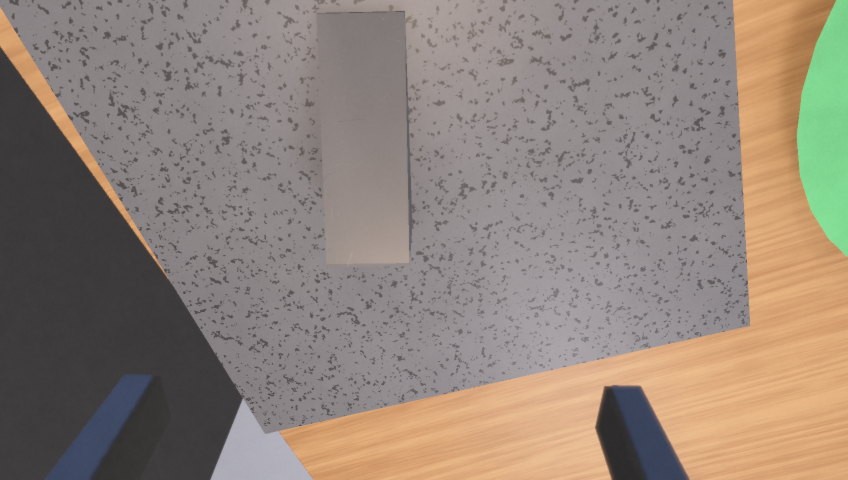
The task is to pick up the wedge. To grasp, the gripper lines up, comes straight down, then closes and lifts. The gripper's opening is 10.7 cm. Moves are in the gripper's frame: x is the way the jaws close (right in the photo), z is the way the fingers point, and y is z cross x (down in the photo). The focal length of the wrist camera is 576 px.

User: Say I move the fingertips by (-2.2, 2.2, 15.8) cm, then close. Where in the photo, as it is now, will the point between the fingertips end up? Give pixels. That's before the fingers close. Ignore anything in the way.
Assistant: (363, 206)

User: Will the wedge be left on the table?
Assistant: No.

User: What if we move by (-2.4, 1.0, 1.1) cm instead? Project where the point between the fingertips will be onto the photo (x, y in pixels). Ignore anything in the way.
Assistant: (298, 398)

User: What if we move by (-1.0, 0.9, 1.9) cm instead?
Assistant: (351, 375)
